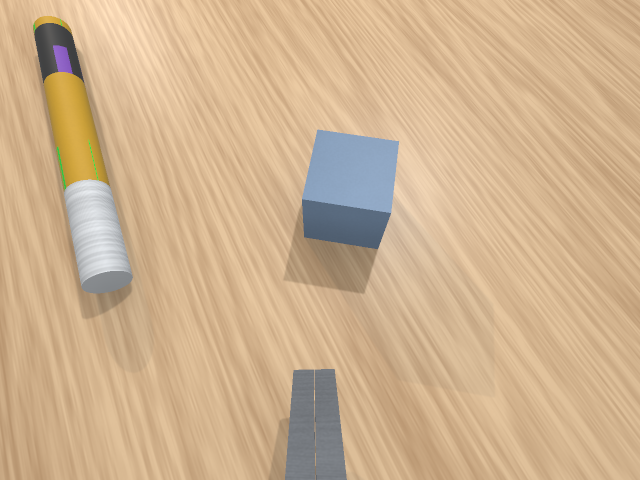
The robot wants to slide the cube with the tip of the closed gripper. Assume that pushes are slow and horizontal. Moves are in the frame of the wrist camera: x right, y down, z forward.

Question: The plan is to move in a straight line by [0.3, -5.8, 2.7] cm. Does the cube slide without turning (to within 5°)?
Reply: No.
